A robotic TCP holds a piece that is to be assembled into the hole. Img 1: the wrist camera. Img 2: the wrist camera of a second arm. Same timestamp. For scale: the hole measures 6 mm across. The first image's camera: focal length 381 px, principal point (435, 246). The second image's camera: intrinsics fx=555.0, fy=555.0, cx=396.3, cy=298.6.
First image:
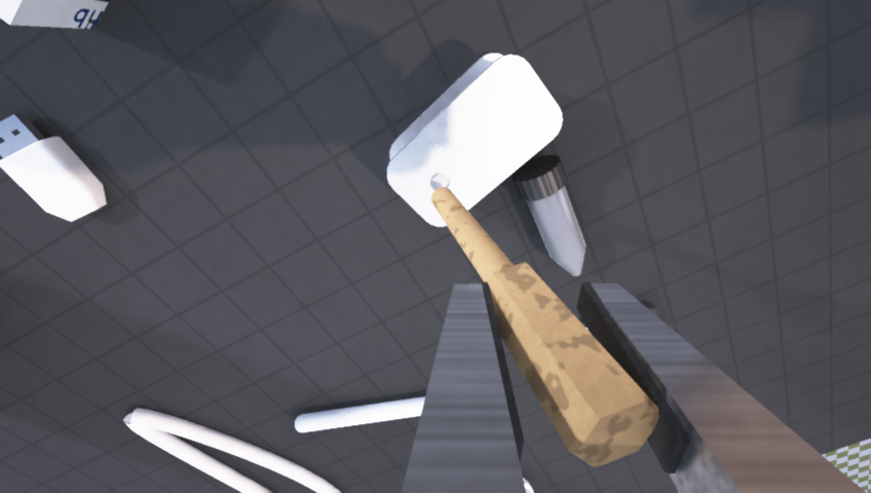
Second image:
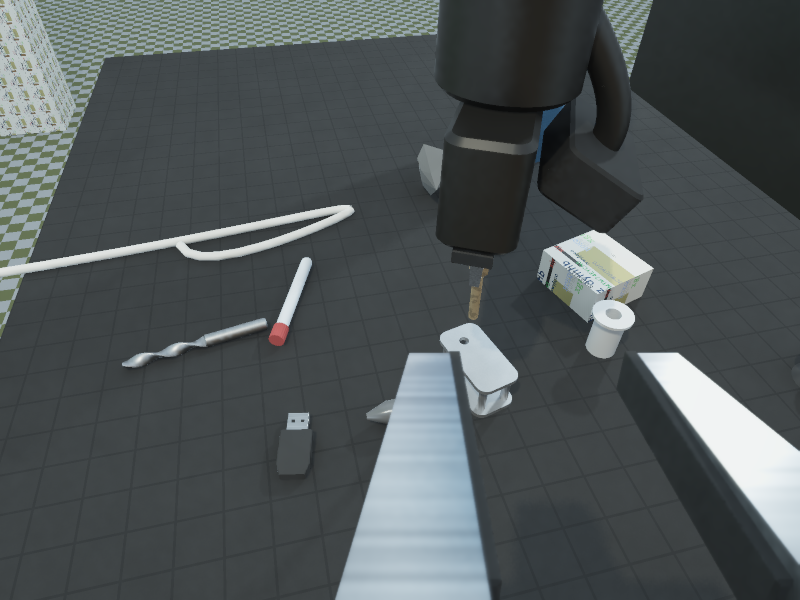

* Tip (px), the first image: (442, 197)
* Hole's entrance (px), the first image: (440, 182)
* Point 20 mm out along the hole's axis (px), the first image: (446, 207)
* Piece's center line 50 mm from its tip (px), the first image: (538, 326)
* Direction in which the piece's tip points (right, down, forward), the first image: [-0.25, -0.46, 0.85]
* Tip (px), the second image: (473, 315)
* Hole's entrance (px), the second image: (464, 340)
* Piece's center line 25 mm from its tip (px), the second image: (476, 289)
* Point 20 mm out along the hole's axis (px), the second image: (467, 317)
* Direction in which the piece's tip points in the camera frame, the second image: [0.04, 0.59, 0.80]
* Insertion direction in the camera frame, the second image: [-0.01, 0.72, 0.69]
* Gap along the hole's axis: 21.2 mm
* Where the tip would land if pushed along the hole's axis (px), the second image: (469, 340)
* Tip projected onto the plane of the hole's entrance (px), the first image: (436, 172)

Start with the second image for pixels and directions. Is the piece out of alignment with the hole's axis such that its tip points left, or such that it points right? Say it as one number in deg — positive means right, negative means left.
1

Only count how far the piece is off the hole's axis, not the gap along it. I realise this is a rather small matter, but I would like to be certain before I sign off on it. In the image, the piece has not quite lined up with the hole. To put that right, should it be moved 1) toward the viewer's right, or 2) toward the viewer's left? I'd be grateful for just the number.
2

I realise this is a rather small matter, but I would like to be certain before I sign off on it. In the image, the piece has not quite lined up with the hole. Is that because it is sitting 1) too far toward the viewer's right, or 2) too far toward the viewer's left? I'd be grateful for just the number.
1

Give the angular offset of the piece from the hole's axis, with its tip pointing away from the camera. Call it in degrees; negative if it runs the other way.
10

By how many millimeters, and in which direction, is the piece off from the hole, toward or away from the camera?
1.0 mm away from the camera

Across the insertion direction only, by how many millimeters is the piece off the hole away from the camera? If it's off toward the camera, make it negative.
+1.0 mm
